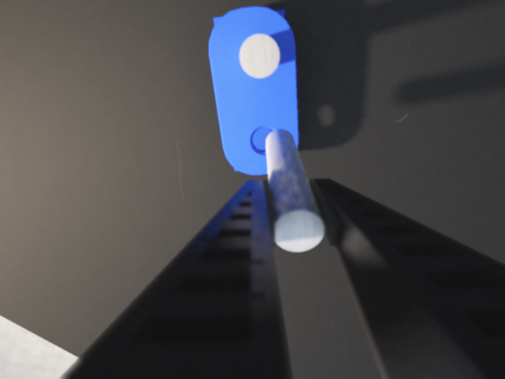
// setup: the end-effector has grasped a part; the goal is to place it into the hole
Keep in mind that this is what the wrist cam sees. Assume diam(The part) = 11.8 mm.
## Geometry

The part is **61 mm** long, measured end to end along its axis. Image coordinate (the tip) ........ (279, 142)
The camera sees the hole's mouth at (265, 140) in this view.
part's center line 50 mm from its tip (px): (293, 207)
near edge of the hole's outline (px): (262, 128)
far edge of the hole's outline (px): (267, 152)
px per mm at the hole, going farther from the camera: 2.1
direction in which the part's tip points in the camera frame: [0.01, -0.48, 0.88]
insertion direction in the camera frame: [0.00, -0.43, 0.90]
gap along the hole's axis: 0.0173 m
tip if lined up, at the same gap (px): (266, 152)
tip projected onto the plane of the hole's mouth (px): (276, 132)
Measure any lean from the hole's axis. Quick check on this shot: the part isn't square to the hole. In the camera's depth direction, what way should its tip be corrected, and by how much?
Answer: Away from the camera, 3°
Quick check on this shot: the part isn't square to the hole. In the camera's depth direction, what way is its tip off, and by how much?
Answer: Toward the camera, 3°
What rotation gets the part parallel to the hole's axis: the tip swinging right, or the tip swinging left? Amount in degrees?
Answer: left, 1 degree
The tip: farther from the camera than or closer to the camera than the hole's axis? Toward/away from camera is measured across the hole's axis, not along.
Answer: closer
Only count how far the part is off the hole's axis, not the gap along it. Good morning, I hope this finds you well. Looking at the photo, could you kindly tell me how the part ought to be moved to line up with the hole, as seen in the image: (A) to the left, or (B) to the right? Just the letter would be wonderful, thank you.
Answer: A
